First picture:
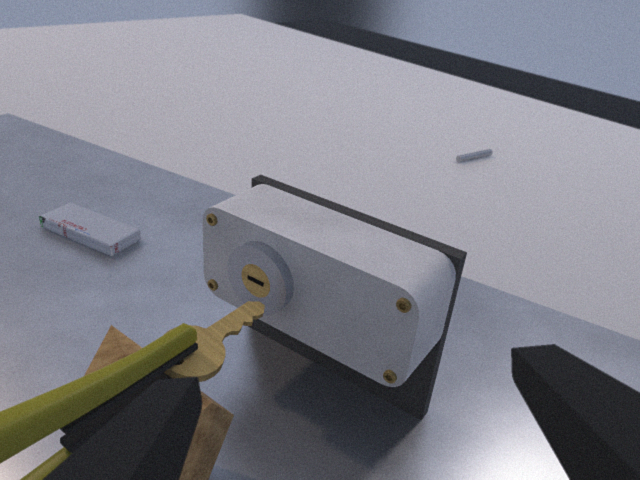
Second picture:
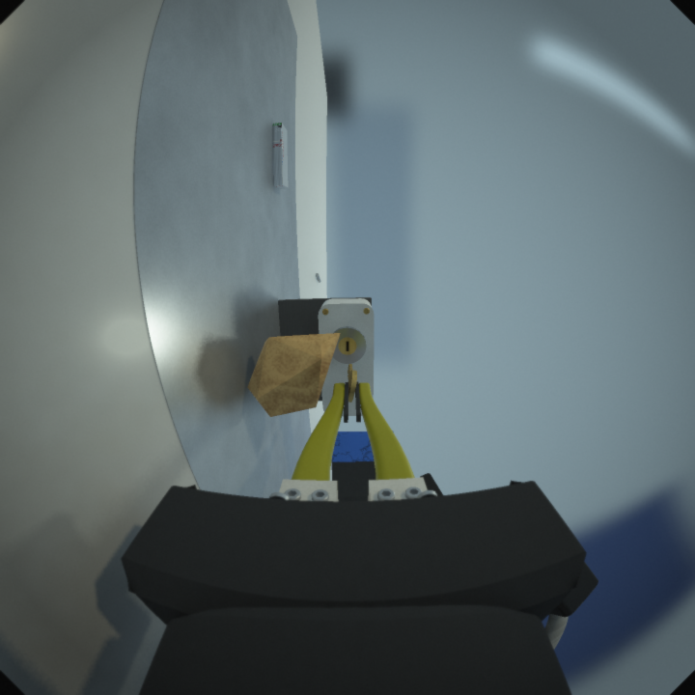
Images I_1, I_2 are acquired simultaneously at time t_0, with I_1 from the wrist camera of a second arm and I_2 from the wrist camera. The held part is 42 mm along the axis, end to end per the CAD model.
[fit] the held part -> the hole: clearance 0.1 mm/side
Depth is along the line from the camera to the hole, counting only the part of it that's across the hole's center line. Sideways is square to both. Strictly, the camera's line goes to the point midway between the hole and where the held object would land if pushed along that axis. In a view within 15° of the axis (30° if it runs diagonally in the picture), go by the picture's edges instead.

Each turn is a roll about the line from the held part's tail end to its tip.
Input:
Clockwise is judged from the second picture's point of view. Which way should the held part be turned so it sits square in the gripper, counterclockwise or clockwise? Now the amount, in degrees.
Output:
12 degrees counterclockwise
